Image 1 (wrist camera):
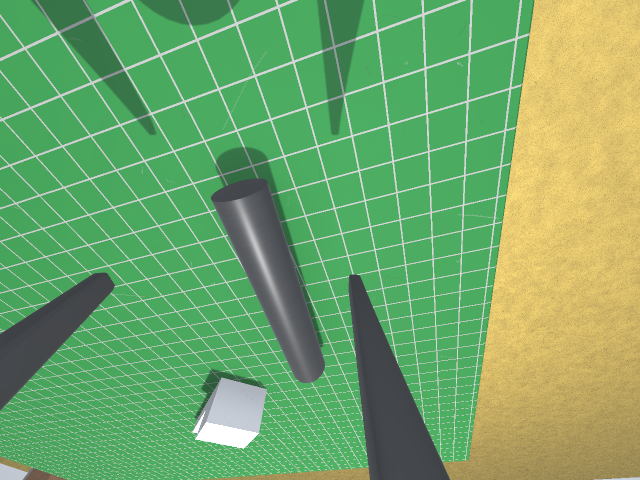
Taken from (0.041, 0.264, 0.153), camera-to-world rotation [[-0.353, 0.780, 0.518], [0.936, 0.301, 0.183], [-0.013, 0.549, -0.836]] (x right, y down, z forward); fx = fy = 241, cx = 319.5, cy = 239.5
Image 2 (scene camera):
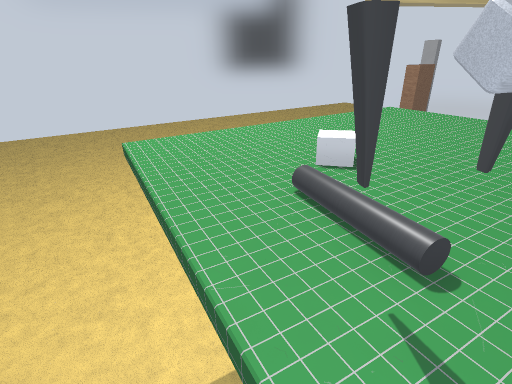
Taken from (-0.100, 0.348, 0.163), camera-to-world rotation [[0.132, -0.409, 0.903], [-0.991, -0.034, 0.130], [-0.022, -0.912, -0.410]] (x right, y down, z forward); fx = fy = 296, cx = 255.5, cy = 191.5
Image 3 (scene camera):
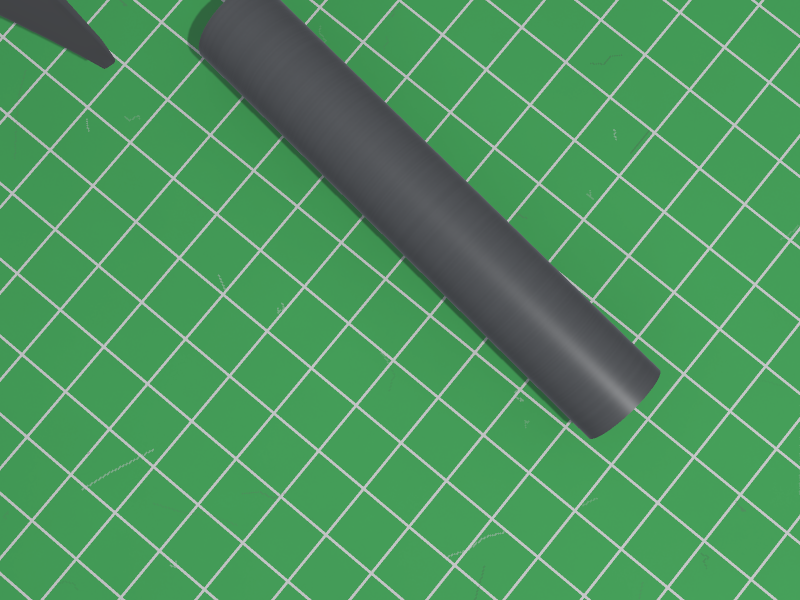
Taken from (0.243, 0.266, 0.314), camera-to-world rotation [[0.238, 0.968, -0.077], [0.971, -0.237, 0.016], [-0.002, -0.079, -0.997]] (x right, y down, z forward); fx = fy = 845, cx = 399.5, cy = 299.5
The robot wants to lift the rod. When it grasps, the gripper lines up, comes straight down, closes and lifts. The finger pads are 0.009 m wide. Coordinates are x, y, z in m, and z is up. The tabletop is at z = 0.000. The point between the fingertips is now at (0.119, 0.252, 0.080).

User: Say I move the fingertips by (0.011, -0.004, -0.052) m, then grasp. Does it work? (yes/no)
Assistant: no

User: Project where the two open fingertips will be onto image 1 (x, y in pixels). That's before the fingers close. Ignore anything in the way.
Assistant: (167, 232) and (328, 233)
